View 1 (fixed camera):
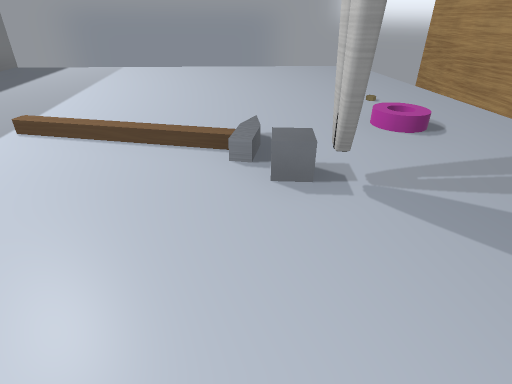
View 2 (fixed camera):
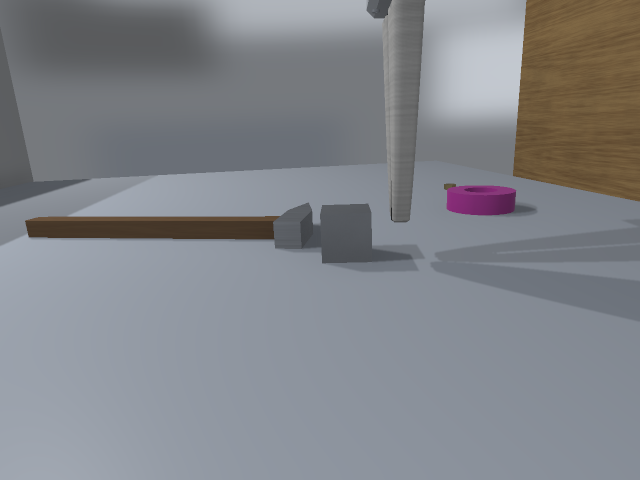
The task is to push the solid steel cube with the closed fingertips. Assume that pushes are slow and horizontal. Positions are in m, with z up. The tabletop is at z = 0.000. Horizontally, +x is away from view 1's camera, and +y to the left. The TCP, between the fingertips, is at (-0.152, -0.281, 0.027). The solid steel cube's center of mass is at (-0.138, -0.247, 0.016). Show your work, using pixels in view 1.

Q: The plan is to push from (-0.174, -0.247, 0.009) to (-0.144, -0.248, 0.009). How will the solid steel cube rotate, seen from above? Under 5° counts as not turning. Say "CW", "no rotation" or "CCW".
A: Center of mass: (292, 153)
Path: (295, 181) to (292, 165)
The line of the push goes through the center of mass.
That leaves almost no lever to turn it.
Answer: no rotation
